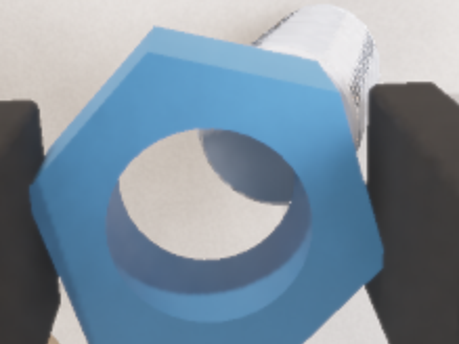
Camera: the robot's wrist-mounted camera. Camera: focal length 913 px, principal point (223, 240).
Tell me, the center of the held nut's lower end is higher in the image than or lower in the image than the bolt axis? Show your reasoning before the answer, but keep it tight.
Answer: Leading end at (207, 178), bolt at (276, 129)
Gap along the axis ≈ 4.4 mm
Pushed straight on, it lands at (215, 168)
Its miss has a component of 42.0 px down in the image
Scale that way ≈ 8.13 px/mm
Offset = 42.0 / 8.13 = 5.2 mm
Final answer: lower
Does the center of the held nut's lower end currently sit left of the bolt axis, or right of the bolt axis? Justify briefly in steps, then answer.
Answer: Leading end at (207, 178), bolt at (276, 129)
Gap along the axis ≈ 4.4 mm
Pushed straight on, it lands at (215, 168)
Its miss has a component of 60.8 px left
Scale that way ≈ 8.22 px/mm
Offset = 60.8 / 8.22 = 7.4 mm
Final answer: left
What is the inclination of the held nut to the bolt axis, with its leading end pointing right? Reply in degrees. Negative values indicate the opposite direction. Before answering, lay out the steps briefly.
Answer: Leading end at (207, 178)
10 mm back along its center line: (208, 206)
If it were straight, that would be at (186, 203)
The difference has a component of 21.6 px right
At about 9.11 px/mm, that's 21.6 / 9.11 = 2.4 mm
Its rear end leans asin(2.4 / 10) = 14° that way, so its leading end points left
Final answer: -14
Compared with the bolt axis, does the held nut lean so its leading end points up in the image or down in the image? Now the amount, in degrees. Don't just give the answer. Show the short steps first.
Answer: Leading end at (207, 178)
10 mm back along its center line: (208, 206)
If it were straight, that would be at (186, 203)
The difference has a component of 1.9 px down in the image
At about 8.91 px/mm, that's 1.9 / 8.91 = 0.2 mm
Its rear end leans asin(0.2 / 10) = 1° that way, so its leading end points up in the image
Final answer: 1 degree up
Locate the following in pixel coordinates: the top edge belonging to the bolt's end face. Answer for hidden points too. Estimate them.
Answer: (277, 51)
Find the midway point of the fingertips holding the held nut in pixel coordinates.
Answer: (208, 199)
